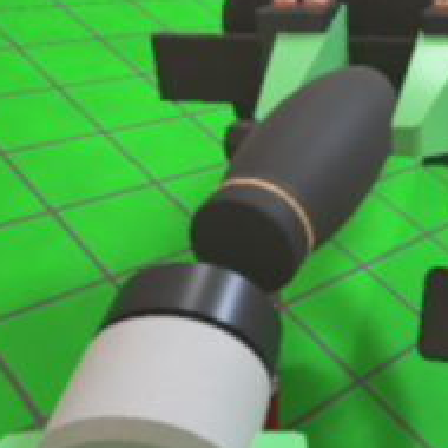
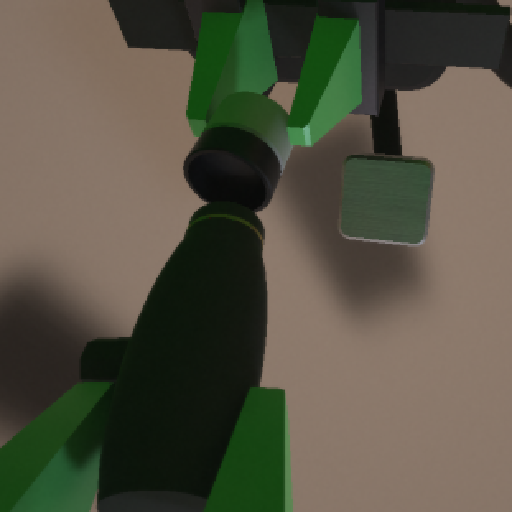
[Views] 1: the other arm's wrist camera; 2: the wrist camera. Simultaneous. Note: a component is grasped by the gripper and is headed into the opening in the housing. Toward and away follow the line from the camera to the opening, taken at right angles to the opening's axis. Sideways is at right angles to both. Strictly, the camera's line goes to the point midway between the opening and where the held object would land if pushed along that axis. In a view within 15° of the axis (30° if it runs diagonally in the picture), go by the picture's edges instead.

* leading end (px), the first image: (241, 250)
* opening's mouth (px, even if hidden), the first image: (200, 322)
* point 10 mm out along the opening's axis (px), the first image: (218, 271)
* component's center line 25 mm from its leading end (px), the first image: (305, 170)
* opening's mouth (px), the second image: (227, 184)
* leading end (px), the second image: (228, 228)
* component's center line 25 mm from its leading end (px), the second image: (206, 318)
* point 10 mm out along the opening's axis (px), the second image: (211, 214)
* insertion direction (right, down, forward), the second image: [0.16, -0.75, 0.64]
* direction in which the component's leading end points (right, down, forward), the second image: [-0.05, -0.68, 0.73]
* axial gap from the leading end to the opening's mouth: 11.0 mm
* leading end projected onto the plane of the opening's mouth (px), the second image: (244, 194)
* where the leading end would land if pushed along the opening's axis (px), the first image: (222, 305)
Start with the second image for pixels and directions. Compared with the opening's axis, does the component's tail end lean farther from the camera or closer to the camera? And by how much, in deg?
12° closer
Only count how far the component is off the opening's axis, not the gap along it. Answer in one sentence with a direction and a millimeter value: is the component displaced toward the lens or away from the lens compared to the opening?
It is displaced 0.9 mm away from the lens.
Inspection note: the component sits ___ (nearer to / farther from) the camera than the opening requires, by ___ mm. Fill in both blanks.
Farther from, 0.9 mm
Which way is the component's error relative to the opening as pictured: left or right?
Right
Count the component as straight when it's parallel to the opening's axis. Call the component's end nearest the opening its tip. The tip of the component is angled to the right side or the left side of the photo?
It is angled to the left side.
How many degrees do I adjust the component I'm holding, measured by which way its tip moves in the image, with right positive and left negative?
8°
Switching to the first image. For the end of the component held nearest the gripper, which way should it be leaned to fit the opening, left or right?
left
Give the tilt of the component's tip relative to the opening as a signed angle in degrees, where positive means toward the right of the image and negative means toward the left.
-14°
